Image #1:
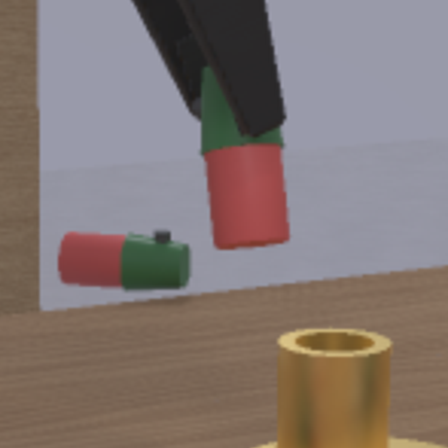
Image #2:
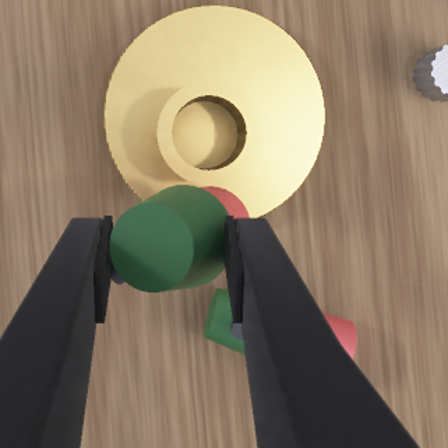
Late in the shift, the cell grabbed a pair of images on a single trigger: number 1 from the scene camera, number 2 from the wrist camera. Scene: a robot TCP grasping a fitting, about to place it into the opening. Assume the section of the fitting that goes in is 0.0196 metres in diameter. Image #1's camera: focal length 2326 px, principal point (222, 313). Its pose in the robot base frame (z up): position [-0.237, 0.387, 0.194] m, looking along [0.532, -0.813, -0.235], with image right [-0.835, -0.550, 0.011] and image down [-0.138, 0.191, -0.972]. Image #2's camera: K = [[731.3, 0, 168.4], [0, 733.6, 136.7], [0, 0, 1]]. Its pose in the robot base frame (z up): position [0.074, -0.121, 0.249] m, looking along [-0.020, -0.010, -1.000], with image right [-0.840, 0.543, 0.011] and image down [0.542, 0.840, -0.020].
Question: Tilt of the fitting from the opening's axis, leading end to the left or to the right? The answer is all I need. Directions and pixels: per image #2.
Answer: right
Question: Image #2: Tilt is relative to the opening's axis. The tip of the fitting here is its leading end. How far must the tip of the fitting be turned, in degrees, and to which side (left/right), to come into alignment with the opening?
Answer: 18 degrees, left
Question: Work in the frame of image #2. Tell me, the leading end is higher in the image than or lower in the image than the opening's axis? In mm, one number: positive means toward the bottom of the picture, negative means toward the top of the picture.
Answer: +23
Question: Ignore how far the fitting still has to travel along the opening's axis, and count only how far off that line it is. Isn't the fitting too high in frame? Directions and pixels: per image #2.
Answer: No
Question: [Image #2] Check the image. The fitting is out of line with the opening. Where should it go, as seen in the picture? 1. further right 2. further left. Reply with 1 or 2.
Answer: 1
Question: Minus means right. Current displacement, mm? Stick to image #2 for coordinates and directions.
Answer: 1 mm
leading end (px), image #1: (252, 244)
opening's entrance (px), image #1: (334, 342)
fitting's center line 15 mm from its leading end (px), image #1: (246, 185)
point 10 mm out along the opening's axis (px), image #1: (335, 304)
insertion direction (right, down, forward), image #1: [-0.01, 0.97, 0.24]
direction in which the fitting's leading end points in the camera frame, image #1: [0.10, 0.99, -0.06]
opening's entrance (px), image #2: (209, 132)
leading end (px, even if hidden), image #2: (212, 226)
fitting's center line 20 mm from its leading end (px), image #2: (189, 234)
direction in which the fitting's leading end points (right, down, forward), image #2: [0.30, 0.03, 0.95]
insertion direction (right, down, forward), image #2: [-0.01, 0.02, 1.00]
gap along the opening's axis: 27 mm
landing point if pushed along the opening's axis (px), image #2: (205, 216)
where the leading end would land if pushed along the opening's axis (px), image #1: (250, 349)
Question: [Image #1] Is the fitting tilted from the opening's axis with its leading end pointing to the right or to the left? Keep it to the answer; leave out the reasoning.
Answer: right
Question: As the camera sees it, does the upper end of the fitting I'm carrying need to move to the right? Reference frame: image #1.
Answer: Yes
